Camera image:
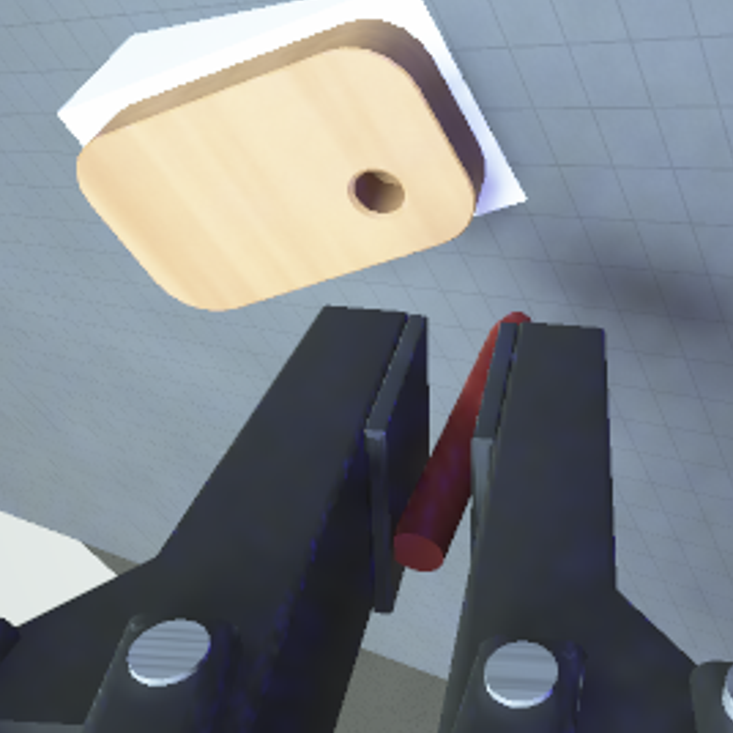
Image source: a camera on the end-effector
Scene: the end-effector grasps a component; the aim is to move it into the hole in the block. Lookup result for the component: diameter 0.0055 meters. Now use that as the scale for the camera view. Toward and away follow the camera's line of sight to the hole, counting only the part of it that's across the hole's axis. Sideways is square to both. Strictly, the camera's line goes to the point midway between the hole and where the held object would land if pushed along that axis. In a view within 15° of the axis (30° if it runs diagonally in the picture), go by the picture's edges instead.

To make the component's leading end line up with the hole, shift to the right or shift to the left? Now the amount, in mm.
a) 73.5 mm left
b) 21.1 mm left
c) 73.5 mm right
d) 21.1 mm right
b
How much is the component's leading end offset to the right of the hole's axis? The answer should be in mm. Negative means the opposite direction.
+21.1
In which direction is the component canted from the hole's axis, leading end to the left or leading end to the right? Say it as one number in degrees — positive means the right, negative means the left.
+9
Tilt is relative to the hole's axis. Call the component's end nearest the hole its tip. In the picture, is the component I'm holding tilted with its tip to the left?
No
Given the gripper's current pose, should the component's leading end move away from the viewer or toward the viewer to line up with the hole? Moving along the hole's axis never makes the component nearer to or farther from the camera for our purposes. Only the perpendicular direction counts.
Toward
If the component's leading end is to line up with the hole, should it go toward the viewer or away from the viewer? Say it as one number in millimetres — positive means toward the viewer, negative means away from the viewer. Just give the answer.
+3.6
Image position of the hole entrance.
(378,194)
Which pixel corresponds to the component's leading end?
(519,322)
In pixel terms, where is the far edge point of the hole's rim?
(373,214)
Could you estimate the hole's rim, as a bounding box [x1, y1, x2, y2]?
[352, 173, 403, 216]
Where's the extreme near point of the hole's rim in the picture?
(383,174)
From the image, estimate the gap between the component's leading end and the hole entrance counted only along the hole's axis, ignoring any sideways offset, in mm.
12.2 mm
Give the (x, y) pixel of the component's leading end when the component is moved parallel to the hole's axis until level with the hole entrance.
(530,264)
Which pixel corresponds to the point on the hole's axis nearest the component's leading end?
(354,250)
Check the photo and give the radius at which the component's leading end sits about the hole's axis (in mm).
21.4 mm
